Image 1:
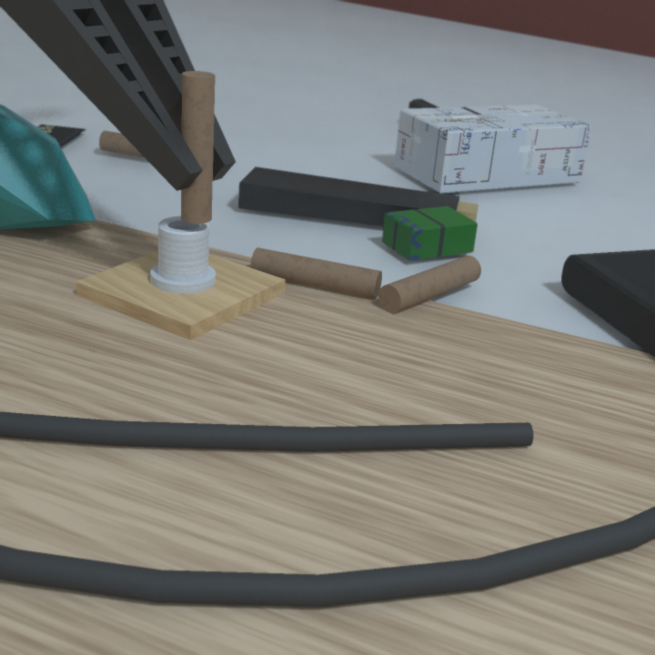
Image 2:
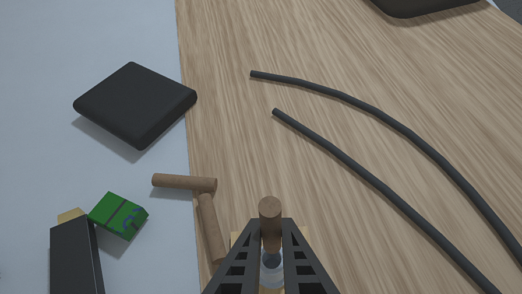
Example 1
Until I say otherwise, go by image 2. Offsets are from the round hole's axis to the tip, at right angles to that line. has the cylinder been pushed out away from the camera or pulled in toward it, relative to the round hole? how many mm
pushed out away from the camera, 4.8 mm
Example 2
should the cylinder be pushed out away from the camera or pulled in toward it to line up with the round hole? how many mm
pulled in toward the camera, 4.8 mm
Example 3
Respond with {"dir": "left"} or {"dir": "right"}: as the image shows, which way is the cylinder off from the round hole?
{"dir": "right"}
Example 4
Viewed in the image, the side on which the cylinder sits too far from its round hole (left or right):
Right
